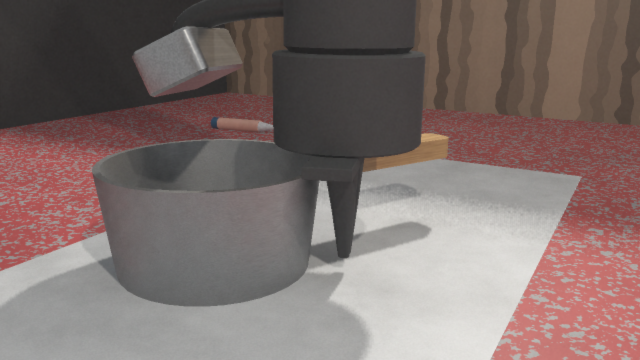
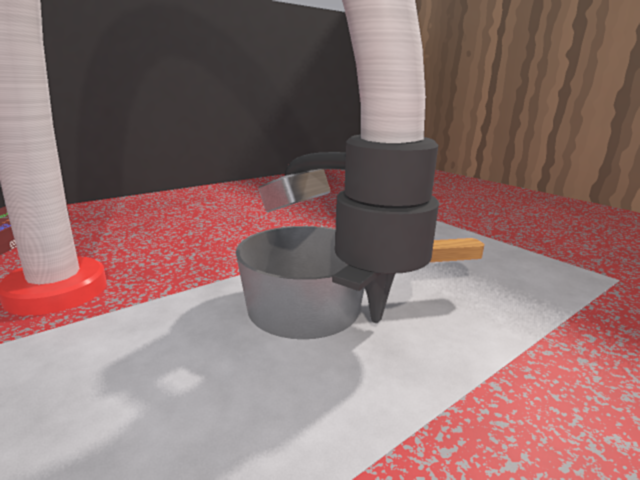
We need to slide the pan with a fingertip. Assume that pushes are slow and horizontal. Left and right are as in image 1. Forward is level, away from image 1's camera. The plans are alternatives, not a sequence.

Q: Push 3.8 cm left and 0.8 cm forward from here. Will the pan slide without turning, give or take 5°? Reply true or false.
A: true

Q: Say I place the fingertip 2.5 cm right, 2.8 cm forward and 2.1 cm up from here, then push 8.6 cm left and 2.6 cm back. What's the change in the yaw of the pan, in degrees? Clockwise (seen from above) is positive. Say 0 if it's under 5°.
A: 24

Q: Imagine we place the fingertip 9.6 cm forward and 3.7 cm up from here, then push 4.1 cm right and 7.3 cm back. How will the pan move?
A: It slides, and turns clockwise by about 35° (seen from above).

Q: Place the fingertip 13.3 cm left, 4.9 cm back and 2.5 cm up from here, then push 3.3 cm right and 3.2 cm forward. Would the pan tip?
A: No.

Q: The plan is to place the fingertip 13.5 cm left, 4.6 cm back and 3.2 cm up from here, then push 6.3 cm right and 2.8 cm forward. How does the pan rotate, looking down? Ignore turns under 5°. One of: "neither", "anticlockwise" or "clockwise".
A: anticlockwise

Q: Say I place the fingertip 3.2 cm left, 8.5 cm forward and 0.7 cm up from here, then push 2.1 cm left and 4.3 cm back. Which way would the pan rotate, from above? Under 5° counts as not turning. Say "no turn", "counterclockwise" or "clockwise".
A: no turn

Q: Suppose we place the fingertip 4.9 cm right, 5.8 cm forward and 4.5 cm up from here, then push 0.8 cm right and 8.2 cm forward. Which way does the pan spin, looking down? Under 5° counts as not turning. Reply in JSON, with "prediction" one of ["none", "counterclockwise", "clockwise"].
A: {"prediction": "counterclockwise"}

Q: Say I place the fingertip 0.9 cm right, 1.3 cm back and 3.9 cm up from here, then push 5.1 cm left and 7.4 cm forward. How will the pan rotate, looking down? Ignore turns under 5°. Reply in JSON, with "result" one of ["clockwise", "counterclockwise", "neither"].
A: {"result": "counterclockwise"}

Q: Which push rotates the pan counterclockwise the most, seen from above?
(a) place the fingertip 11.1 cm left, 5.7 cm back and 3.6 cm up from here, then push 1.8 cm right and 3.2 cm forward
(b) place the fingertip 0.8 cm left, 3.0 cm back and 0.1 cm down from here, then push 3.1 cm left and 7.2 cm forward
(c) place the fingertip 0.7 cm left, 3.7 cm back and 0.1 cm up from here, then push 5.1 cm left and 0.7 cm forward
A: (b)
